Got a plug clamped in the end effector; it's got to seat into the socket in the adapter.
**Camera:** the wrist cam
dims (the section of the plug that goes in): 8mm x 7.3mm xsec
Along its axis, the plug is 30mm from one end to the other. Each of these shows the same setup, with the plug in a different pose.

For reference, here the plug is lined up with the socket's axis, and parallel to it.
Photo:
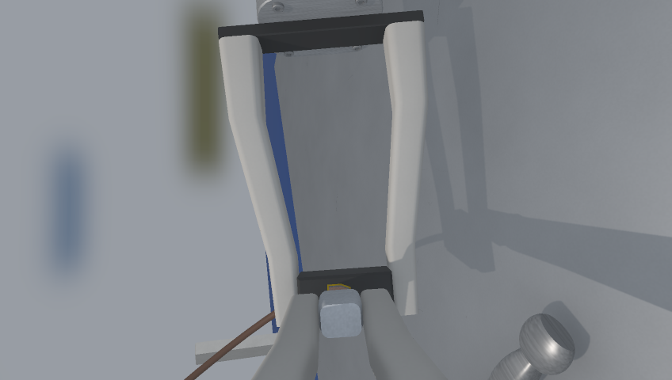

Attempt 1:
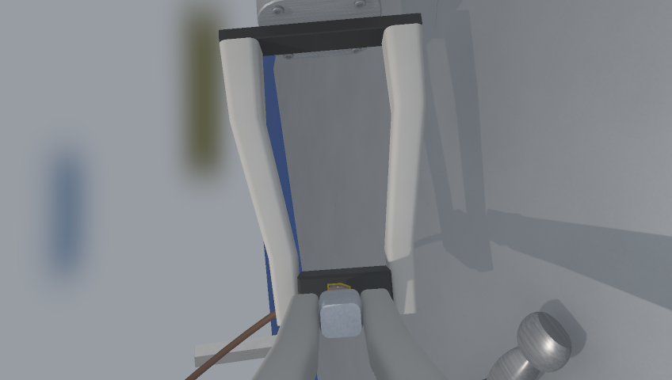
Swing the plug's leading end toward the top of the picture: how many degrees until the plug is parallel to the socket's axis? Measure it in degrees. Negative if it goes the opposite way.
0
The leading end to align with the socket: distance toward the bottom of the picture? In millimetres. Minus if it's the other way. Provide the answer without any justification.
0.0
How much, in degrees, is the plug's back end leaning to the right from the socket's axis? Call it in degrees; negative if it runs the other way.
0
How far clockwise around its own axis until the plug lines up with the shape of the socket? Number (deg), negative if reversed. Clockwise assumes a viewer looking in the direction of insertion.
0
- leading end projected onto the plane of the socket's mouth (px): (339, 295)

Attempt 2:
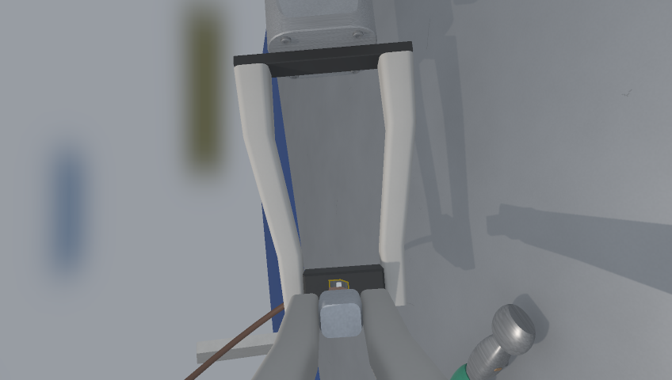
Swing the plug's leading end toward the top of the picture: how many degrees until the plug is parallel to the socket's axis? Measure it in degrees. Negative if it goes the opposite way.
0
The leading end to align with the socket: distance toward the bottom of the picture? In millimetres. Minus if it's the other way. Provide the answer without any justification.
+2.4
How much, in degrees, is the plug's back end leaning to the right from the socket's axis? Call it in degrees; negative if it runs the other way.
0
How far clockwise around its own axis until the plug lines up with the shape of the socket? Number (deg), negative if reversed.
0
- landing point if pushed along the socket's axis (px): (338, 284)

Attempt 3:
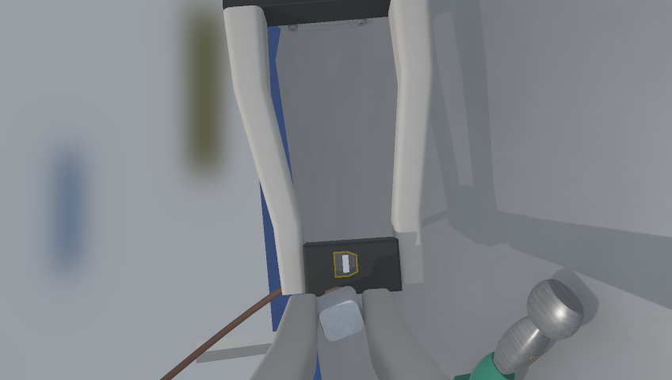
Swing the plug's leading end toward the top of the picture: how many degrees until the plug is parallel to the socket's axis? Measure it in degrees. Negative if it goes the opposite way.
0
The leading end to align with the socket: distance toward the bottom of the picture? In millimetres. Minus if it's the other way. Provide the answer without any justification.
-12.1
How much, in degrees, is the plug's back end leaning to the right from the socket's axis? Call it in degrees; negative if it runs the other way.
+1
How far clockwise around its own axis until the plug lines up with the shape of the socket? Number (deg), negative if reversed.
+17
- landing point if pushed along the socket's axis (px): (338, 297)

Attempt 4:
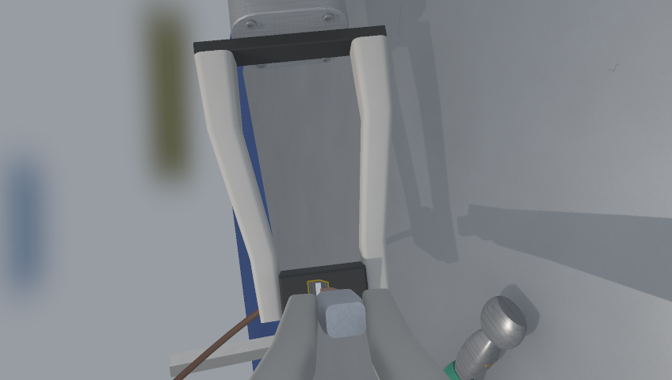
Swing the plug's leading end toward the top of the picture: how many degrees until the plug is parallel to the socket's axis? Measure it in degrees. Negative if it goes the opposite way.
0
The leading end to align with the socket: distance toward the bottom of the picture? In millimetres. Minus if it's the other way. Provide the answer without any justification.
+0.1
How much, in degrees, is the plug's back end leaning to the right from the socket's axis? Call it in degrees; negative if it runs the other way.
+5
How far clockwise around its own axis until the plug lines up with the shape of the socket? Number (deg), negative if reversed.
-2
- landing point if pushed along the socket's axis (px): (328, 291)

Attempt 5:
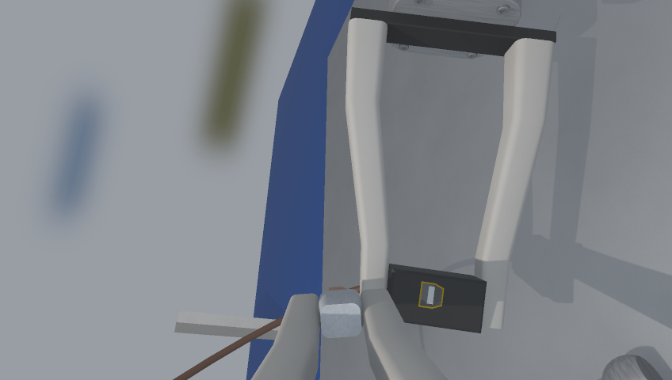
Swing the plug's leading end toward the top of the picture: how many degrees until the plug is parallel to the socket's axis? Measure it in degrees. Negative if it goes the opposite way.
0
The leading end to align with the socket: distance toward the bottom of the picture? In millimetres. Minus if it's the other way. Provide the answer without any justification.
-0.4
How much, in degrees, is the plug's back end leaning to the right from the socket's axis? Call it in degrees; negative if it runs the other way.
0
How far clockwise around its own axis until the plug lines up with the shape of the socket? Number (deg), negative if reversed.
+12
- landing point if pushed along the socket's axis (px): (339, 296)

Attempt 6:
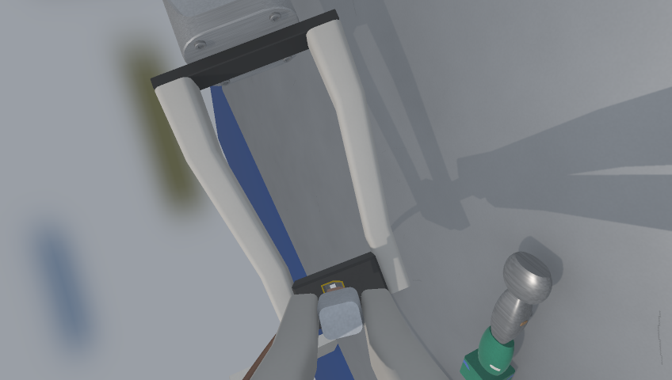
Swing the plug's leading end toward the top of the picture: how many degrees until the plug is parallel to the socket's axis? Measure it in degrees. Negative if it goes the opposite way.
0
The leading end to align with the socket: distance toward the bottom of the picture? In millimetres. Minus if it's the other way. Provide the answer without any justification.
+0.5
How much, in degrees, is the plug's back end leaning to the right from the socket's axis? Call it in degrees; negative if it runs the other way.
-1
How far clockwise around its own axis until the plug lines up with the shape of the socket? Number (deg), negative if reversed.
-7
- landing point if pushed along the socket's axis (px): (338, 291)
